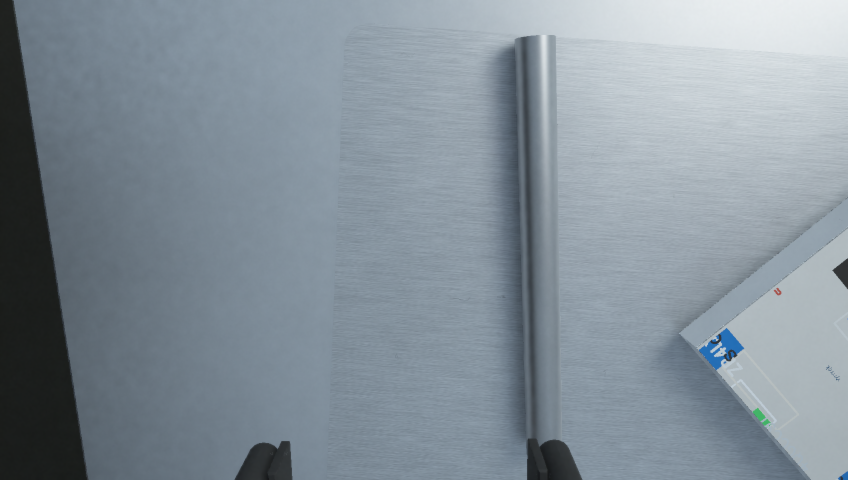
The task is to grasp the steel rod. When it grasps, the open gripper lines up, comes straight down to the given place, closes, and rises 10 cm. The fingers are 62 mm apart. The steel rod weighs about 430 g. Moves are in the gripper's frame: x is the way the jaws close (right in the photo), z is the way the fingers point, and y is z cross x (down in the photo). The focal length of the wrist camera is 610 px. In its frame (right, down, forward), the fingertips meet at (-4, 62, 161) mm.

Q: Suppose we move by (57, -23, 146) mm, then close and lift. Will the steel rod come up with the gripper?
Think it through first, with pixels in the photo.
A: Open fingertips: (470, 260) and (596, 259)
Their height above the table: 7 mm
Way in: clear.
The fingers overlap it by 12 mm from their tips.
Width at the pads: 18 mm
Once gripped, the pads press on it head-on.
Weight: about 430 g
Center of mass: (540, 259), 1 mm horizontally from the middle of where it's gripped
The pads can hold that.
Answer: Yes.
